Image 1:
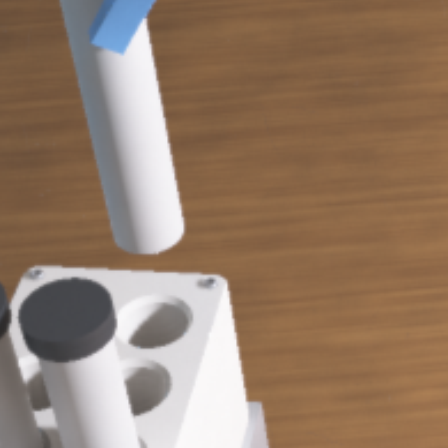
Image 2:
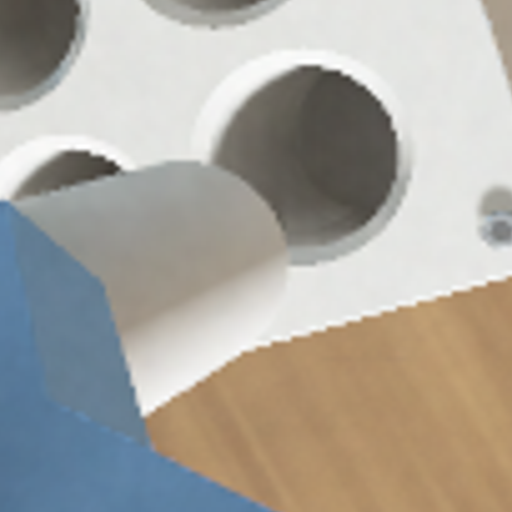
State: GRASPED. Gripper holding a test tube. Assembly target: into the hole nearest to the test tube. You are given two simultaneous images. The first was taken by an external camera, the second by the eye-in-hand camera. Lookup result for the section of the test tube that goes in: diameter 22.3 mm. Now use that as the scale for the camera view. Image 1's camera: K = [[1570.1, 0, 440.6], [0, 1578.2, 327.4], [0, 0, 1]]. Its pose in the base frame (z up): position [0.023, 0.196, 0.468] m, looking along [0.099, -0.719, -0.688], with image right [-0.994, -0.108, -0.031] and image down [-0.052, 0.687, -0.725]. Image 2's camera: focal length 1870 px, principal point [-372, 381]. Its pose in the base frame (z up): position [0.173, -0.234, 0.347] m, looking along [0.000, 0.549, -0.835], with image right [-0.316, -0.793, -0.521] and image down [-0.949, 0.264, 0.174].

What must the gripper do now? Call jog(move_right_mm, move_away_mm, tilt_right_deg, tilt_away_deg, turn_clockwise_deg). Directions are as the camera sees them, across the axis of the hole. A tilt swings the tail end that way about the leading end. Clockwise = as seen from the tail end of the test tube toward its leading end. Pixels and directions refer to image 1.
jog(-4.5, 7.0, 0, 0, 0)
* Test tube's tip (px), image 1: [149, 233]
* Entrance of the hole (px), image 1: [153, 321]
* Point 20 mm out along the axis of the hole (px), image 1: [144, 277]
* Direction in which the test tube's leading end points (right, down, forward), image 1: [0.03, 0.72, 0.69]
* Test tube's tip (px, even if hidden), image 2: [182, 264]
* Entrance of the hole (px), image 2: [298, 158]
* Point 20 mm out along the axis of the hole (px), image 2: [259, 171]
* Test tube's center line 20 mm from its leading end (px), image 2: [126, 289]
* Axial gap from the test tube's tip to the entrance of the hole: 43.2 mm
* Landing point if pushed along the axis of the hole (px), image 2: [276, 222]
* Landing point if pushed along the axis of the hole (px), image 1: [169, 332]
